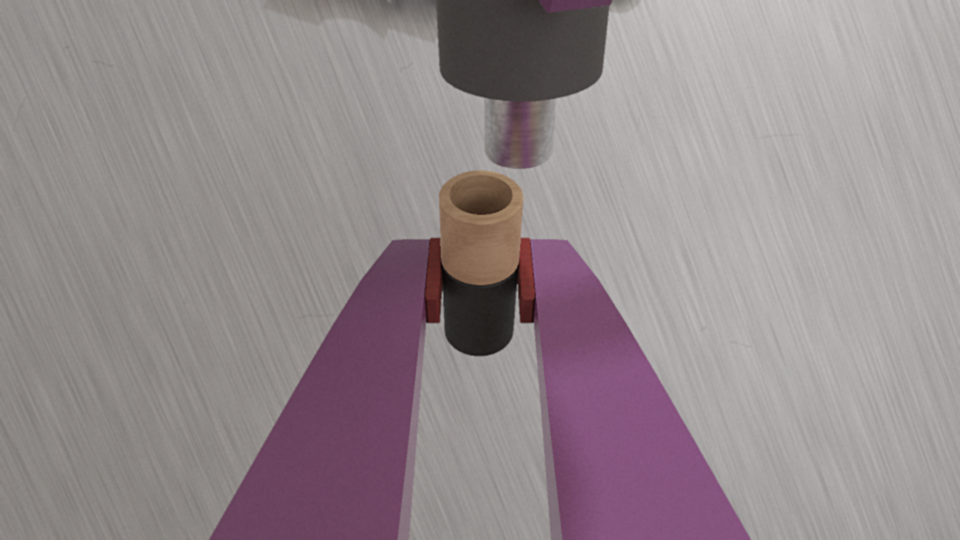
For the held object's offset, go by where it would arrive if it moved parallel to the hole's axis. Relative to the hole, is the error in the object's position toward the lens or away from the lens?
Toward the lens
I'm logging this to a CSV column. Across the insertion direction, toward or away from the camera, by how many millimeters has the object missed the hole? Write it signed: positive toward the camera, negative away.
3.7
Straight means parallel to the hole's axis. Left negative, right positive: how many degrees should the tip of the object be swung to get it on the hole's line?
-2°
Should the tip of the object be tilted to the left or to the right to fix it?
The tip should be tilted to the left.
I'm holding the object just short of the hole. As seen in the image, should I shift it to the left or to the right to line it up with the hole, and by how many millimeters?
To the left, 5.5 mm
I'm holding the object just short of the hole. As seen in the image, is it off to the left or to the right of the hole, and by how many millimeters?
To the right, 5.5 mm
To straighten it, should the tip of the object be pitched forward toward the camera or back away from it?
The tip should be pitched back away from the camera.
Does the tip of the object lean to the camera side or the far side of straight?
It leans to the camera side, by 6°.
